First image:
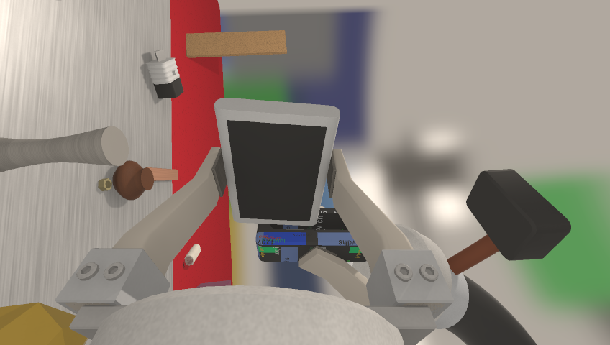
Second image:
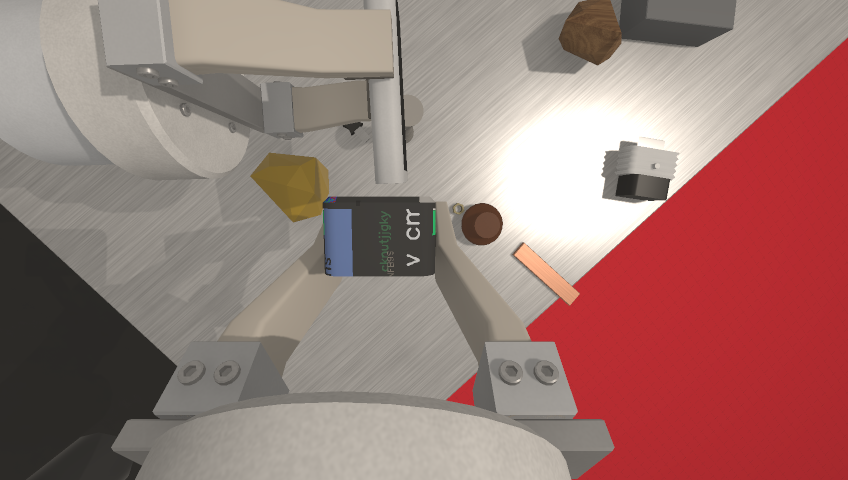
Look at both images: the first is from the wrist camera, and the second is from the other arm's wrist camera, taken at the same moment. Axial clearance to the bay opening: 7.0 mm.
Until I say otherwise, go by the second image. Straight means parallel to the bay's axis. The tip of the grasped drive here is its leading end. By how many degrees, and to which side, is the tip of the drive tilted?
3° to the right
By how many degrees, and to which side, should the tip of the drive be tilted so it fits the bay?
3° to the left
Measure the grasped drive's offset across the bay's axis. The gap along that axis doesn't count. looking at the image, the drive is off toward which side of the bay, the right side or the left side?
the left side
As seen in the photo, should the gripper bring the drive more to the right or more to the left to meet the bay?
It should bring it more to the right.
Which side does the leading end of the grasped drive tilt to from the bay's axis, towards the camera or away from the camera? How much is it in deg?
Away, 4°
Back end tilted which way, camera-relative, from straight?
Toward the camera.
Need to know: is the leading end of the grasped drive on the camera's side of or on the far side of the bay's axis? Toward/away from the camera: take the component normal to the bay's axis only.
Far side
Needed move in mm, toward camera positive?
25.4 mm
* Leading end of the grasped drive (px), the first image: (275, 217)
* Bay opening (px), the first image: (311, 220)
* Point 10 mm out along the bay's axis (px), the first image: (312, 211)
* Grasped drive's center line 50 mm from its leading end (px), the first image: (277, 161)
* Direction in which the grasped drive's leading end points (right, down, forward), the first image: [-0.08, 0.74, 0.67]
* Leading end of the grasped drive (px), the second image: (394, 182)
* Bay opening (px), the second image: (396, 197)
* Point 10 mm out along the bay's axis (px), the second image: (396, 171)
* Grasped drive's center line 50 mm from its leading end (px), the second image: (387, 67)
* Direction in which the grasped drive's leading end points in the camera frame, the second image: [0.04, 0.98, 0.18]
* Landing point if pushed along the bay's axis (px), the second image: (394, 197)
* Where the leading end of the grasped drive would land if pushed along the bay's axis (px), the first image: (276, 223)
